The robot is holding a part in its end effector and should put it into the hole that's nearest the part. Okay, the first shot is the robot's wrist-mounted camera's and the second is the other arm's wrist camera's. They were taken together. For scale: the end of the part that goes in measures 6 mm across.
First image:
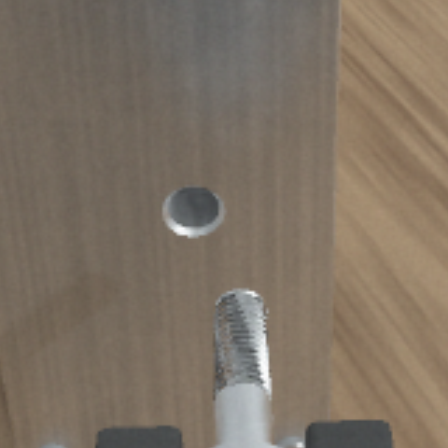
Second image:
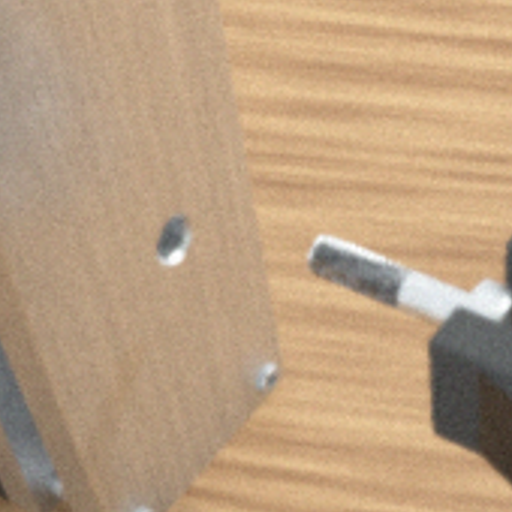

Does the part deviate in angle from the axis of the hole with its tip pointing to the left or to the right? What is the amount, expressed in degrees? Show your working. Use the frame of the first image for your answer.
Tip at [240, 308]
10 mm back along its center line: [242, 372]
If it were straight, that would be at [242, 372]
The difference has a component of 0.0 px to the left
At about 9.53 px/mm, that's 0.0 / 9.53 = 0.0 mm
Its rear end leans asin(0.0 / 10) = 0° that way
Answer: 0 degrees
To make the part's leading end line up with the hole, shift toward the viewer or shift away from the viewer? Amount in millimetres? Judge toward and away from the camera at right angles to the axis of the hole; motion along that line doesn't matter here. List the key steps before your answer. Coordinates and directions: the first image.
The first image: tip at [240, 308], hole at [193, 211]
The second image: tip at [319, 253], hole at [174, 239]
Let g be the gap along the axis, d the offset away from the first image's camera, and s the offset to the right in the first image
s ≈ 5.5 mm
In the first image it looks 10.7 mm out along the axis: 0.61 g + 0.8 d - 0.02 s = 10.7
In the second image it looks 18.7 mm out along the axis: 0.84 g + 0.43 d + 0.33 s = 18.7
Solving: g = 21.6 mm, d = -3.0 mm
Answer: Away, 3.0 mm
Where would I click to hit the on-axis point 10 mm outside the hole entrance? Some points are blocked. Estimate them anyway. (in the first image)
[192, 262]
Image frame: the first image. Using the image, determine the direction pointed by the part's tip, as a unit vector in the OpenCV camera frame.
[-0.03, -0.56, 0.83]
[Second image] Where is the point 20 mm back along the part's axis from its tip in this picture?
[443, 306]
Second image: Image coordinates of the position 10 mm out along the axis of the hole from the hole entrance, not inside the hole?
[230, 263]
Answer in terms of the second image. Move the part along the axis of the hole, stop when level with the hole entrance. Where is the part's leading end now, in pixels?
[195, 201]
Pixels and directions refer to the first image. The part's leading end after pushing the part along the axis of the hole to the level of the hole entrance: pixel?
[237, 192]
